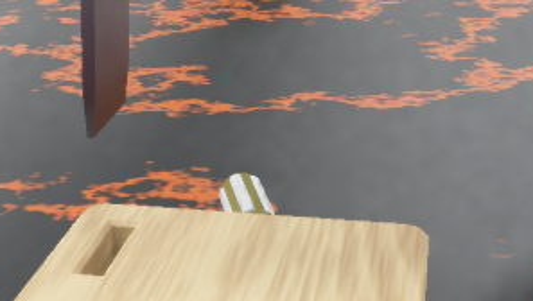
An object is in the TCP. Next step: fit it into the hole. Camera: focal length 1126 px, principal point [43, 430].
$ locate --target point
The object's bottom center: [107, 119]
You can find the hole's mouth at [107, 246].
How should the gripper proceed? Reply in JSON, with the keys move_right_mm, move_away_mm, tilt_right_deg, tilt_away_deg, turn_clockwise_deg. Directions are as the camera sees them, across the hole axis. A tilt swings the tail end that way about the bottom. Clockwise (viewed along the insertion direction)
{"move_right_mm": -0.2, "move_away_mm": -0.5, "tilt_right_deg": 0, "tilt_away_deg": 0, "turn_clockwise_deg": 0}
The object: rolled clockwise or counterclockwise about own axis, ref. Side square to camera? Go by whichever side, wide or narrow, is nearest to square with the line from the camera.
Clockwise
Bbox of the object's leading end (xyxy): [87, 102, 125, 138]
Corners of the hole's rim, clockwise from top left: [112, 221], [135, 223], [101, 274], [76, 271]
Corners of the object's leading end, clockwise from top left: [119, 102], [125, 102], [93, 138], [87, 137]
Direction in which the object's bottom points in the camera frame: [0.04, 0.86, 0.51]
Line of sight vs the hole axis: 68.3°
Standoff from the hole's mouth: 24.1 mm
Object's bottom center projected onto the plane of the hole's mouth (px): [108, 245]
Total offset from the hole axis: 0.5 mm
